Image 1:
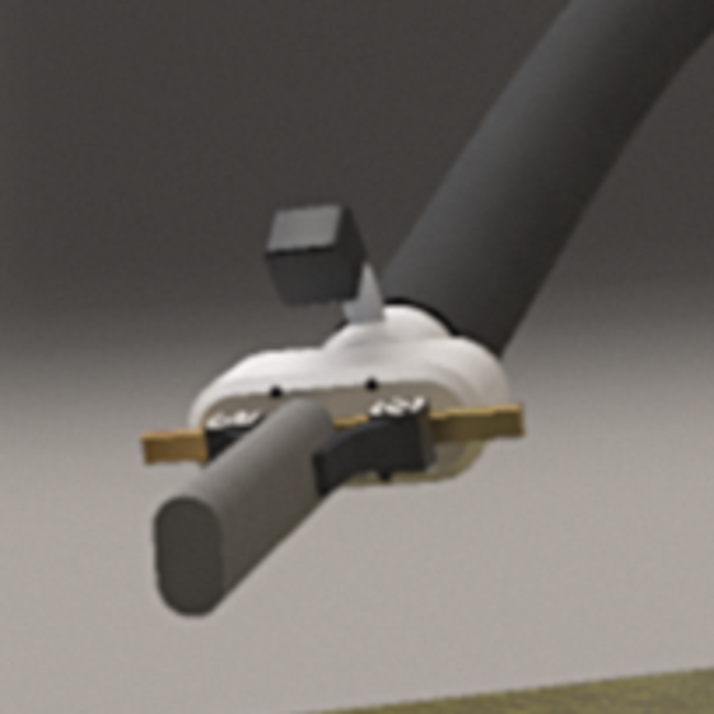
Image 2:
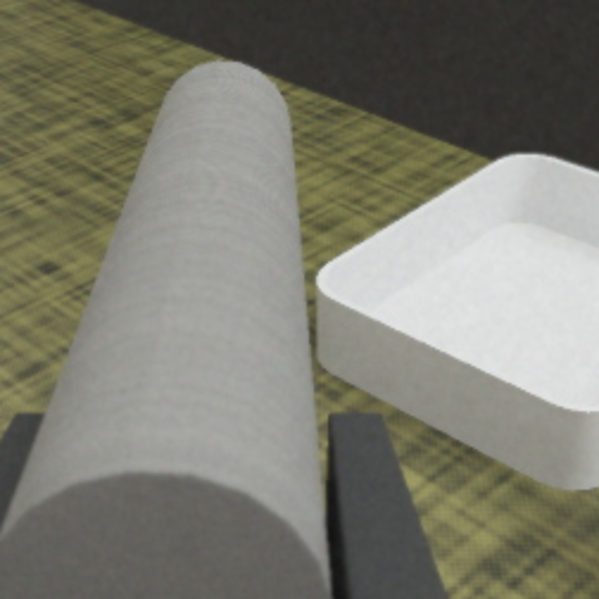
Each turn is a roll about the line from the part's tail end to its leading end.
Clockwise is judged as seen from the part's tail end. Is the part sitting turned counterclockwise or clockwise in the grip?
Counterclockwise
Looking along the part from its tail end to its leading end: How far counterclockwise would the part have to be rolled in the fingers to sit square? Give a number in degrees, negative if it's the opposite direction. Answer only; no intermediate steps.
-5
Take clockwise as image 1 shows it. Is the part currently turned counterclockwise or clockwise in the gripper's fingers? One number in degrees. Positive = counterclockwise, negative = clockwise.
-5
